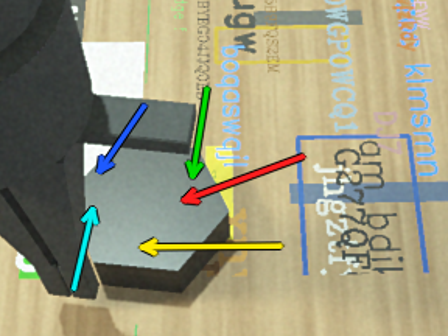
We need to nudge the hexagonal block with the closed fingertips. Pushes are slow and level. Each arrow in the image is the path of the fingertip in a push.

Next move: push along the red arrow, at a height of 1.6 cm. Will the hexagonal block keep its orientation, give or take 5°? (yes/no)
yes
